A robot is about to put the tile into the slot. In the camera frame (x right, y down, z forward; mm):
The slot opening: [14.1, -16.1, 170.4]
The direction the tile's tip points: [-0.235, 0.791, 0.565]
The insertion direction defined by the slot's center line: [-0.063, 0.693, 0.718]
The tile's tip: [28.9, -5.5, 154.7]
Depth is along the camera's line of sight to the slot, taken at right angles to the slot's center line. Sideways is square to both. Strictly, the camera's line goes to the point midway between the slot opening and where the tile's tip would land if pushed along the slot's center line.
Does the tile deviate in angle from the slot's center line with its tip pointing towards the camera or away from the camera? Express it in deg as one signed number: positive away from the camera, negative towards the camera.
-12
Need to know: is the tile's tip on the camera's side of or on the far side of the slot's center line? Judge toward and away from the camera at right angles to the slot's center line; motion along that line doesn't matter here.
camera's side
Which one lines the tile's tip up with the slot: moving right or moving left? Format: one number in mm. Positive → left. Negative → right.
18.4
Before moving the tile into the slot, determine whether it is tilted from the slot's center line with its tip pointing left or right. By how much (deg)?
left, 7°
